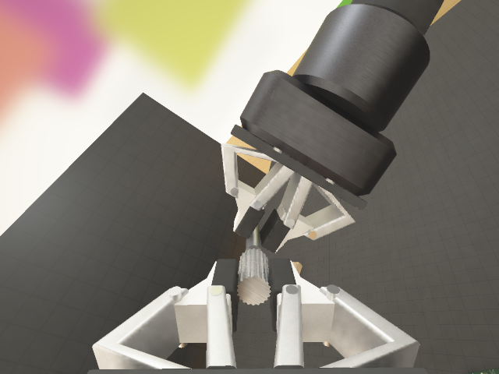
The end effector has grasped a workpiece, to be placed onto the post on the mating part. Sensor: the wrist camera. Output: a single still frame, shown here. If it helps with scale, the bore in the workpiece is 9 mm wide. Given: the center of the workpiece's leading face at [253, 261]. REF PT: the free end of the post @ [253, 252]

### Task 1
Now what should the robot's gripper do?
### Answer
It's lined up and straight, so push it straight on.
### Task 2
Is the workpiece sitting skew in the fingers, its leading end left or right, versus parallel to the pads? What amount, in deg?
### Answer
0°
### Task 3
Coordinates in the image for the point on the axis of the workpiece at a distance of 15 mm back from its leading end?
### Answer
[253, 279]
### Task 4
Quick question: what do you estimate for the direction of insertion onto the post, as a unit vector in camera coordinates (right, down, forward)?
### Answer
[0.01, -0.25, 0.97]
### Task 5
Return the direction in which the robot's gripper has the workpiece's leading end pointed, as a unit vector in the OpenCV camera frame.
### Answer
[0.01, -0.25, 0.97]
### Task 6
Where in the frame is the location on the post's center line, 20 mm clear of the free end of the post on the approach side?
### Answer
[253, 274]
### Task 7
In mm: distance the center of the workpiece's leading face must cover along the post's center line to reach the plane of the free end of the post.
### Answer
8.7 mm
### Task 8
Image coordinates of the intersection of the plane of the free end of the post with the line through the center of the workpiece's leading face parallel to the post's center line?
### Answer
[253, 252]
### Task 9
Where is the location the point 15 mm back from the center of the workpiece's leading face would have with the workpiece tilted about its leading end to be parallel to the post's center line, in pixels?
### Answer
[253, 279]
